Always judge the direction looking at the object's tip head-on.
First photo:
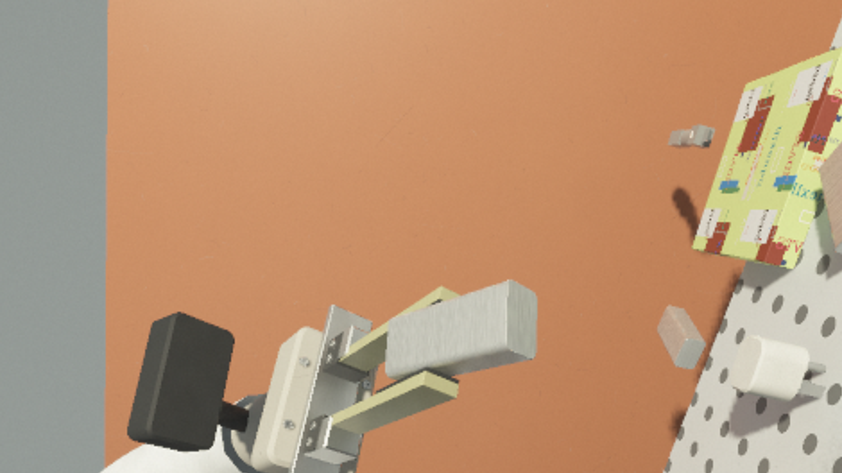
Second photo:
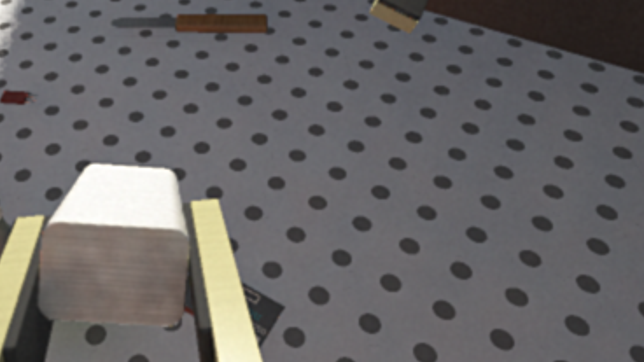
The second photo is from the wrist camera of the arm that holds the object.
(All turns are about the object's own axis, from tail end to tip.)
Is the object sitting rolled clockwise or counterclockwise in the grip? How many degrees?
9° counterclockwise
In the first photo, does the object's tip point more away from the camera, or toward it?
toward
